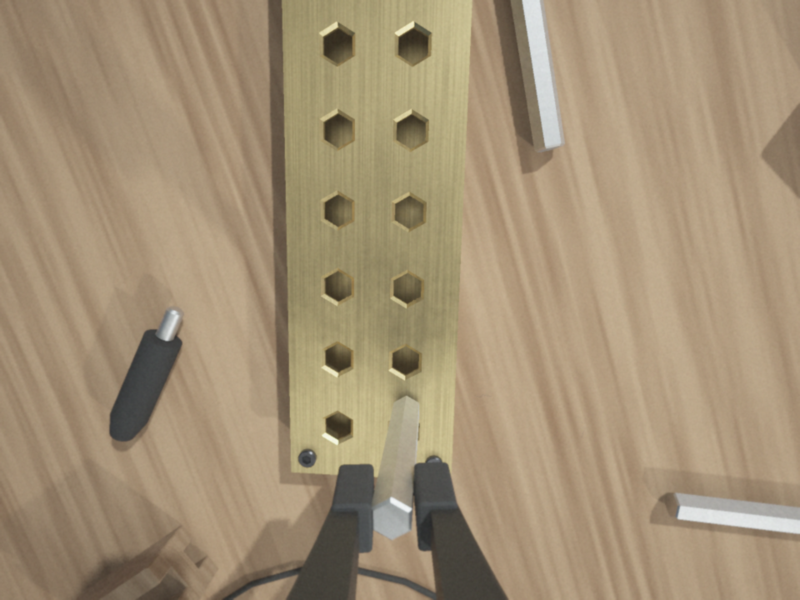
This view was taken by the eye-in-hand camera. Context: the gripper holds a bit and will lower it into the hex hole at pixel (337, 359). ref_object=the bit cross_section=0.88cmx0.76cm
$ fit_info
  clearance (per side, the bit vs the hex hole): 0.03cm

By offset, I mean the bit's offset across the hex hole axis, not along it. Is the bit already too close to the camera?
No
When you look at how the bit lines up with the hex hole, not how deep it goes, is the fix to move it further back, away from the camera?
No
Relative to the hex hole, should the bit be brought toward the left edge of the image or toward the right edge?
It should be brought toward the left edge.
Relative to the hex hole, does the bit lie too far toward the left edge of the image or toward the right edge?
It lies too far toward the right edge.
